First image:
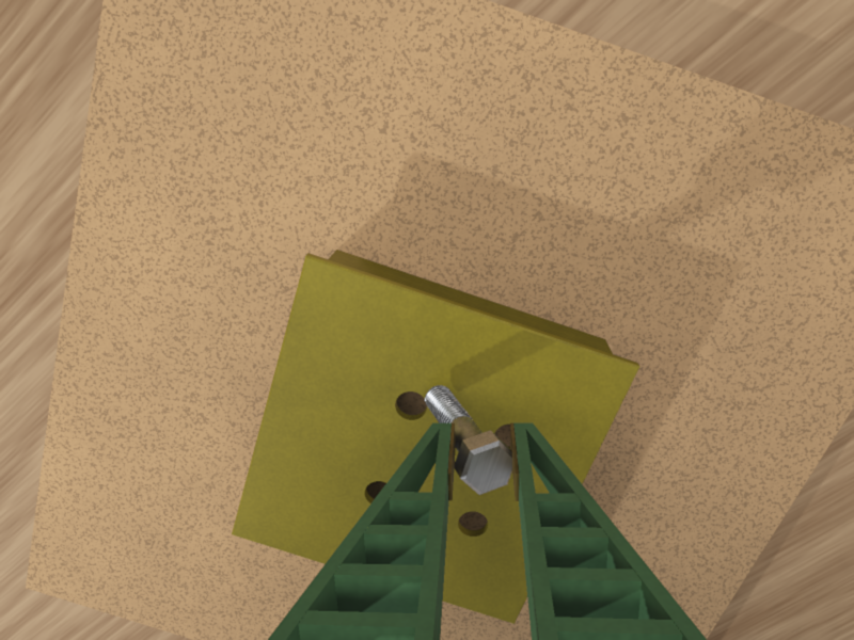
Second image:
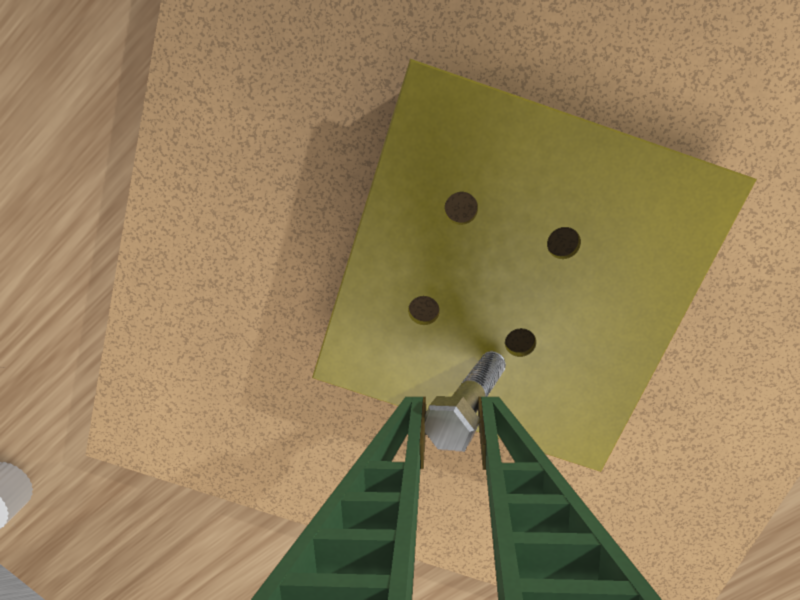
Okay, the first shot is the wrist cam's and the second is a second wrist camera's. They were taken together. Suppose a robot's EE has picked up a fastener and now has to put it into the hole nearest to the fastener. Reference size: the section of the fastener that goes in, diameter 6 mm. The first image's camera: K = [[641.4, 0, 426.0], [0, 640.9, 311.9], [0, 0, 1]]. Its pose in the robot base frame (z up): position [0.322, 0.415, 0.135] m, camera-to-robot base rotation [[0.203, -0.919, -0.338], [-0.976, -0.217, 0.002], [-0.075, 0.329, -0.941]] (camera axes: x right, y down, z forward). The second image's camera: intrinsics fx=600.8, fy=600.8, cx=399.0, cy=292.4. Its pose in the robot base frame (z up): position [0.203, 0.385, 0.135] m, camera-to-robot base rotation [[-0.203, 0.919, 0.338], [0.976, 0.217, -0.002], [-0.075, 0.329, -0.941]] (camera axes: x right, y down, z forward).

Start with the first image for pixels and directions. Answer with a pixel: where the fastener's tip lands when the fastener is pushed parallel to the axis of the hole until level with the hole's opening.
(438, 391)
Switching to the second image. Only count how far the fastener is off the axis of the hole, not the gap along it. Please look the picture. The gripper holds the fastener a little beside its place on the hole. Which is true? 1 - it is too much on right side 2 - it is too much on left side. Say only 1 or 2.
2
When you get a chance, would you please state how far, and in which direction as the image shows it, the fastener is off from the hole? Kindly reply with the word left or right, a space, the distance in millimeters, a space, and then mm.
left 6.9 mm
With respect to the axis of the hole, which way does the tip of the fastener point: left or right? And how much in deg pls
right, 21°
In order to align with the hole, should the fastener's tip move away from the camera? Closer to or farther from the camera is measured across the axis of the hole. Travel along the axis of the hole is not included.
no
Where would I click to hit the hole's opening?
(520, 342)
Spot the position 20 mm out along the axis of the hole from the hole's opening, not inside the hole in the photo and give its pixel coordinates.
(532, 384)
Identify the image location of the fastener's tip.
(493, 362)
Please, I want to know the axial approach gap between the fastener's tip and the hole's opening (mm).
2.9 mm
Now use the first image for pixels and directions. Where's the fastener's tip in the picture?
(437, 397)
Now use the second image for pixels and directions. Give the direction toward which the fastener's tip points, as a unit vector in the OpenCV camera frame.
[0.43, -0.32, 0.85]
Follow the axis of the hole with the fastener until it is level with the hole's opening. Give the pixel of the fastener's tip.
(492, 357)
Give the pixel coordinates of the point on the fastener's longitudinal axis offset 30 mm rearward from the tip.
(445, 430)
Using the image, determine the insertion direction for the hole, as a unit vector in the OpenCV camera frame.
[0.07, -0.33, 0.94]
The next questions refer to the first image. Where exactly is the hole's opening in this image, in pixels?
(411, 405)
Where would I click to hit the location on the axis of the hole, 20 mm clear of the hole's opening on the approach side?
(401, 454)
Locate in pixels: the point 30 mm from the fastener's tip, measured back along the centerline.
(490, 469)
